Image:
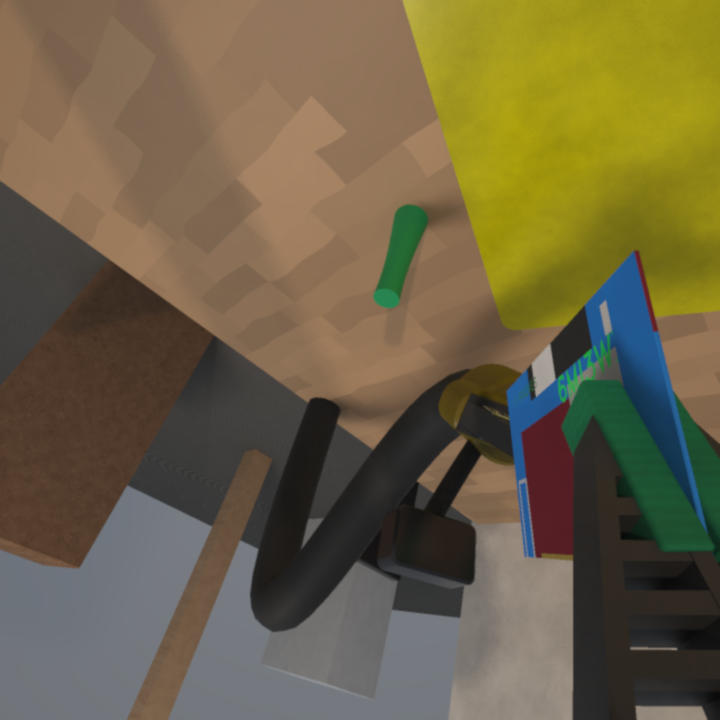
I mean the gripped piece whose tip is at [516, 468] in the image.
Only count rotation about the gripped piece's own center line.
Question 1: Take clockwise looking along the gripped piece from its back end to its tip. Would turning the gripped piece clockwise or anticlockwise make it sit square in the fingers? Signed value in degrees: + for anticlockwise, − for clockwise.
0

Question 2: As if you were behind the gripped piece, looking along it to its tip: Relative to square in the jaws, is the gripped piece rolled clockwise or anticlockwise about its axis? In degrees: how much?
0°

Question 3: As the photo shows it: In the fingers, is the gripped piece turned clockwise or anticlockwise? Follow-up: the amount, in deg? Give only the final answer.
0°
